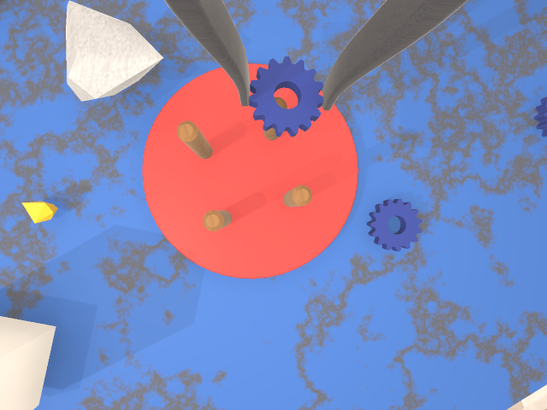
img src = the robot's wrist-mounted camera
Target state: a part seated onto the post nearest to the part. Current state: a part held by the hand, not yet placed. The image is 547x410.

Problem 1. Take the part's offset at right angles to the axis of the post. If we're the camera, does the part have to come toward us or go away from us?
toward us
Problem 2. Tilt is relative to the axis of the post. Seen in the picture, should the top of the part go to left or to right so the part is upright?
left
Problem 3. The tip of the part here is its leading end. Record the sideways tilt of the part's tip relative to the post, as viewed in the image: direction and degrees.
Left, 3.6°
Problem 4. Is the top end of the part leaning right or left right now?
Right
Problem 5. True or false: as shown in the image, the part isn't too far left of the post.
True
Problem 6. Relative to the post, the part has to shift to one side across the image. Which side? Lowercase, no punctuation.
left
